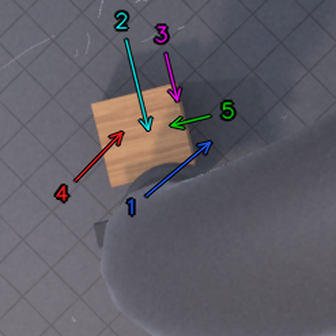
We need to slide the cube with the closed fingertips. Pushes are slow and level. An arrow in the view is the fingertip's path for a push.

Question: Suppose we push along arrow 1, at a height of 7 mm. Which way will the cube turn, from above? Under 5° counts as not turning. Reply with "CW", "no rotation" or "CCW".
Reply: CCW
